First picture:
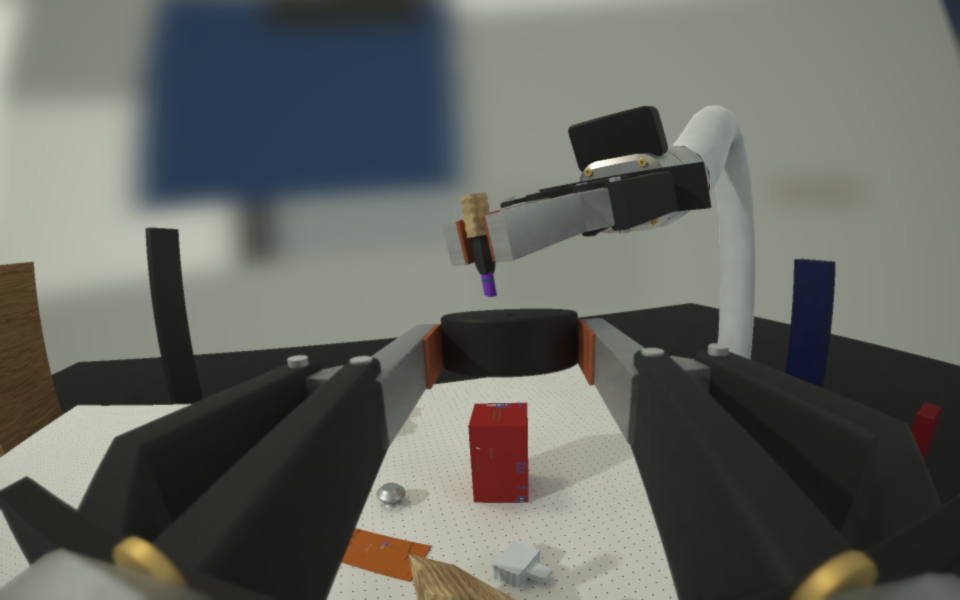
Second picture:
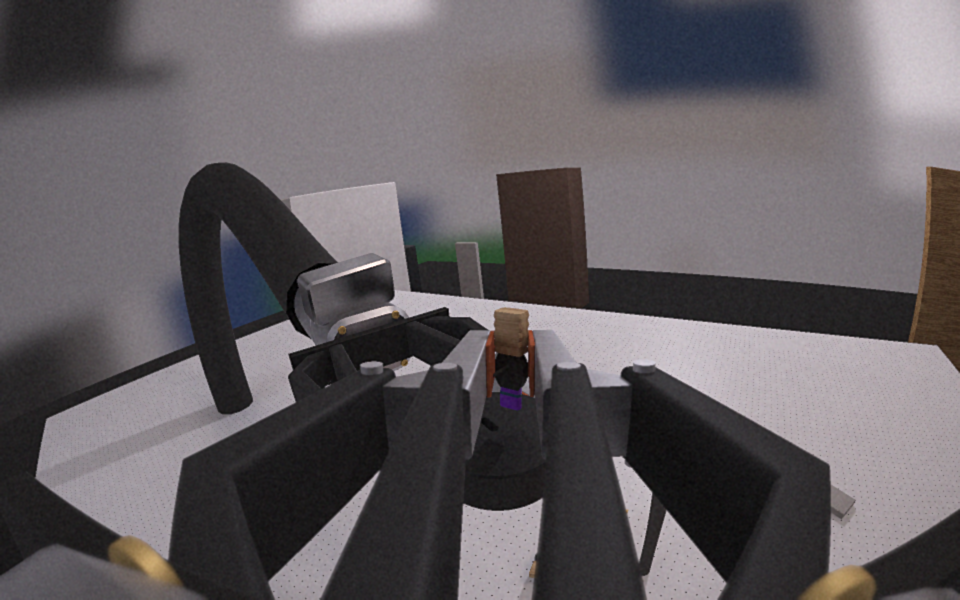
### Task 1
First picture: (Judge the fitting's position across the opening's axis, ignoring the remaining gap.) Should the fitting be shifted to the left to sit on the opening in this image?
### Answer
No
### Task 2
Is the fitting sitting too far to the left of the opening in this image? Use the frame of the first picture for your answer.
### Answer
Yes
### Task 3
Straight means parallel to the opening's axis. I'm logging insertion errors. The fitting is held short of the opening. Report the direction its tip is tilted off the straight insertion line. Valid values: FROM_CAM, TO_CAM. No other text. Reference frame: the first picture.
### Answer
FROM_CAM
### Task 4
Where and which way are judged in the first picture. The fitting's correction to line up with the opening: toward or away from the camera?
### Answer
Toward
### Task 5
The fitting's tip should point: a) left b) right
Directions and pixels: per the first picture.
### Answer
a
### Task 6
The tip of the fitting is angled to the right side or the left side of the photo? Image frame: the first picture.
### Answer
It is angled to the right side.
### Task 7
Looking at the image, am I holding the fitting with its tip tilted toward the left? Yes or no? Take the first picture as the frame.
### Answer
No
